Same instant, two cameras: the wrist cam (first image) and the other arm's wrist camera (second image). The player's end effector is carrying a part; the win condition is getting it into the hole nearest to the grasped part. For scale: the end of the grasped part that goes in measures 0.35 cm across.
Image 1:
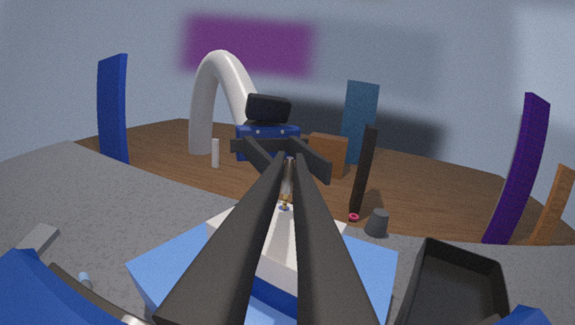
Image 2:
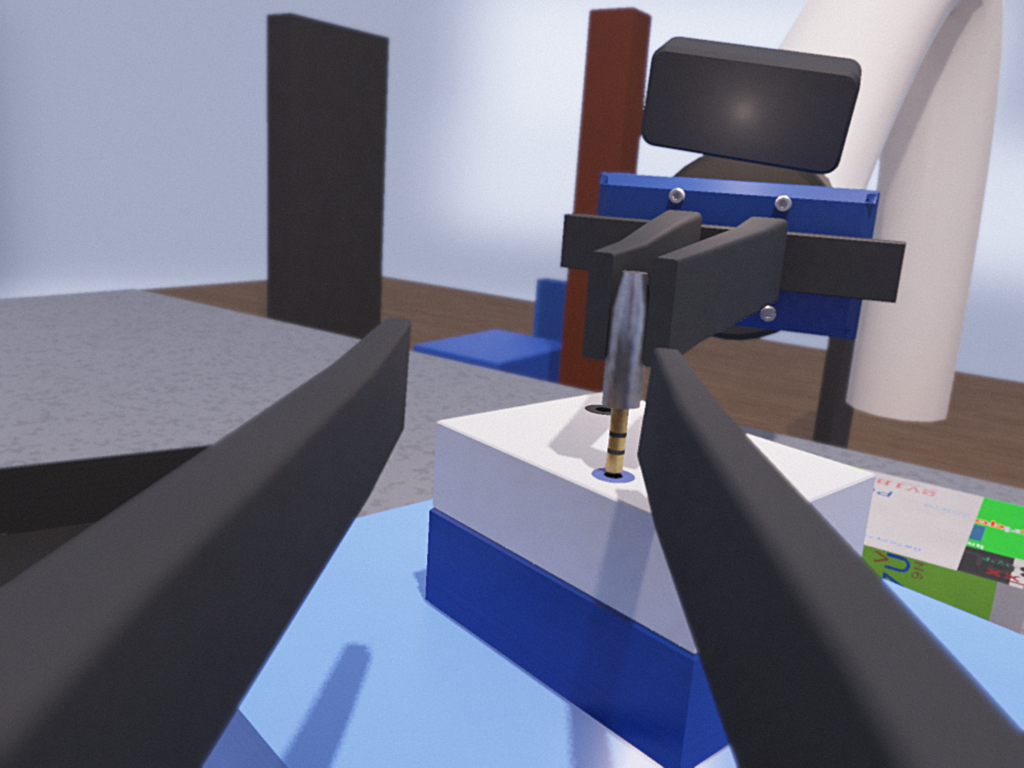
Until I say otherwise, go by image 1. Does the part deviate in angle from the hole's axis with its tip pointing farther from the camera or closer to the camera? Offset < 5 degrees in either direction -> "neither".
neither

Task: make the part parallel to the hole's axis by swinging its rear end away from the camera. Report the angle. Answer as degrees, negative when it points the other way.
+1
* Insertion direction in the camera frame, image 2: [-0.07, 0.97, 0.23]
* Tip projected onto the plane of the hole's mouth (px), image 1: [284, 208]
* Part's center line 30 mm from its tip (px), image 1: [288, 171]
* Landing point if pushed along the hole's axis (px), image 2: [613, 473]
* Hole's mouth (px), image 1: [284, 208]
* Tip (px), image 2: [613, 472]
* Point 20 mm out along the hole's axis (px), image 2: [623, 377]
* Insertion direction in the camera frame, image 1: [-0.10, 0.95, 0.31]
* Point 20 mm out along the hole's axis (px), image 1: [286, 183]
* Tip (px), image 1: [284, 208]
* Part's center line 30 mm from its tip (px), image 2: [629, 323]
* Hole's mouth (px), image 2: [613, 475]

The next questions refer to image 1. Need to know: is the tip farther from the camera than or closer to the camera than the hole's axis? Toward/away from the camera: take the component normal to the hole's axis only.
Closer

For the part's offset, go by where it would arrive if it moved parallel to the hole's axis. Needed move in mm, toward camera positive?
-1.1 mm

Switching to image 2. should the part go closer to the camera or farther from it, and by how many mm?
closer to the camera, 1.1 mm

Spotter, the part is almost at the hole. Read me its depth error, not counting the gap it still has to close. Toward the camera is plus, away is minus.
-1.1 mm
